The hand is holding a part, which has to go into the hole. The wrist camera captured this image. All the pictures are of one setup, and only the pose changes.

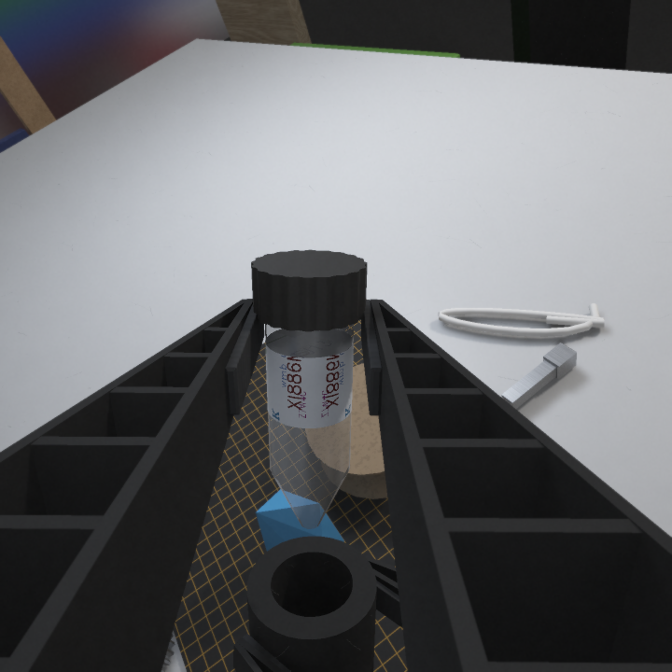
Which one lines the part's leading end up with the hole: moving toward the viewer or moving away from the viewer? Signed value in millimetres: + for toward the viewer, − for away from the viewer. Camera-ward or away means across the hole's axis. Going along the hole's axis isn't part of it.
-2.0
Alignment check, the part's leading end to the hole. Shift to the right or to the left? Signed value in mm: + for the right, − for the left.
0.2
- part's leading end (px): (310, 522)

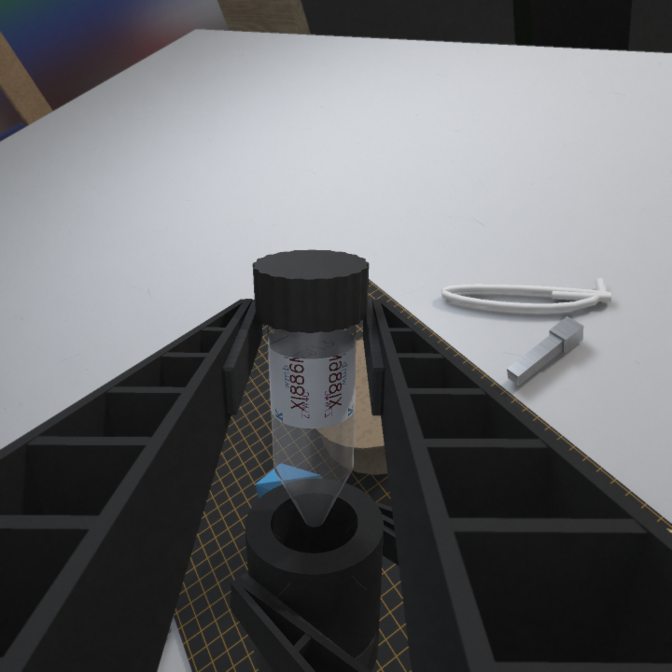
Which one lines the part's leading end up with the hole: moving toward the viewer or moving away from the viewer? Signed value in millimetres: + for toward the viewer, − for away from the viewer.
0.0
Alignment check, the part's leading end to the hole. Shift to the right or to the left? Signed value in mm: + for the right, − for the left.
0.0
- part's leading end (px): (314, 520)

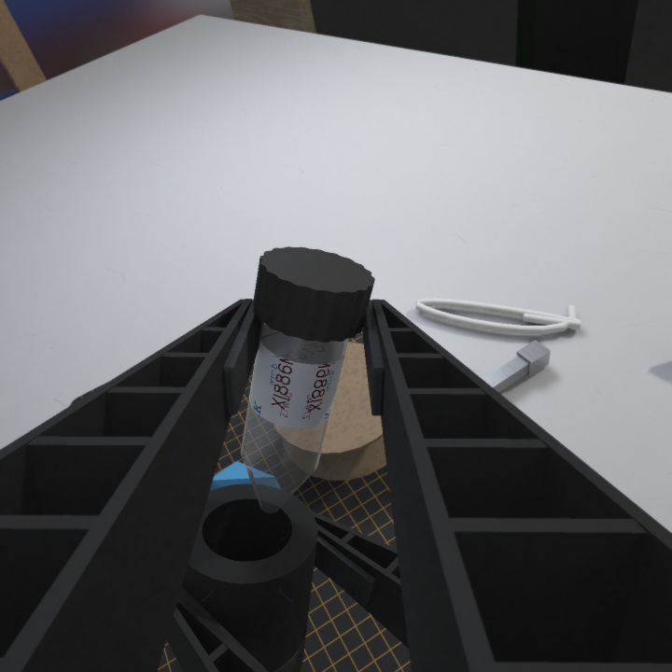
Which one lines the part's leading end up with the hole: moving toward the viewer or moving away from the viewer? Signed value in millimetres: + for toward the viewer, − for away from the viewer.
6.8
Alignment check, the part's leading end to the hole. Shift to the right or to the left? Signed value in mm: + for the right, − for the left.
-5.3
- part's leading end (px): (269, 506)
